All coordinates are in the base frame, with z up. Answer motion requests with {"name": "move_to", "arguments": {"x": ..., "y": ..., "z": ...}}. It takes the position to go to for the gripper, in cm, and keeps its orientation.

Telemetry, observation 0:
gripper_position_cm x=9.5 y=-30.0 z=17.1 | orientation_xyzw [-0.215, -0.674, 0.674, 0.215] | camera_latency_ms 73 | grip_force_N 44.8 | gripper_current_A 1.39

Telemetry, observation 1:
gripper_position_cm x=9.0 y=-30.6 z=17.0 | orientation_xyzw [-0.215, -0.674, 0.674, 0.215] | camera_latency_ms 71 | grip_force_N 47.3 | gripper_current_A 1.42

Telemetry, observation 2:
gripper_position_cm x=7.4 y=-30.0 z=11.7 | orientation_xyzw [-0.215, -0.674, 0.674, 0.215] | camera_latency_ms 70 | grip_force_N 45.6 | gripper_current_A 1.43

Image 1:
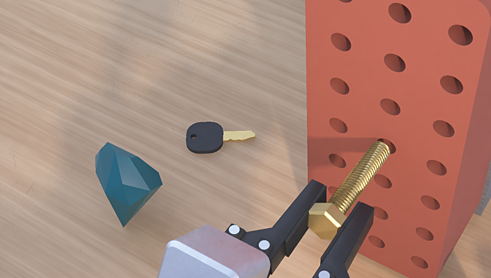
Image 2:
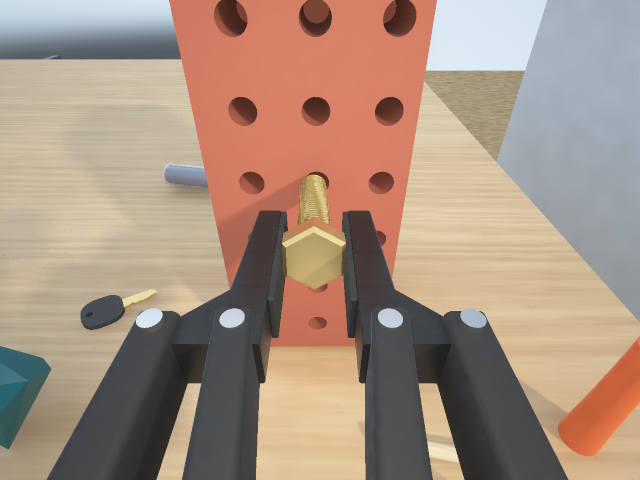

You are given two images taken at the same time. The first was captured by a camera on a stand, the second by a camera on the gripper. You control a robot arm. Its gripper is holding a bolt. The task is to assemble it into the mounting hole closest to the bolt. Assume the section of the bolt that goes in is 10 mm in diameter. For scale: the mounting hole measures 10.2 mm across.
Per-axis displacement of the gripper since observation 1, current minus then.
x=-1.6 y=0.6 z=-5.3
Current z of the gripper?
11.7
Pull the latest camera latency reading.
70 ms
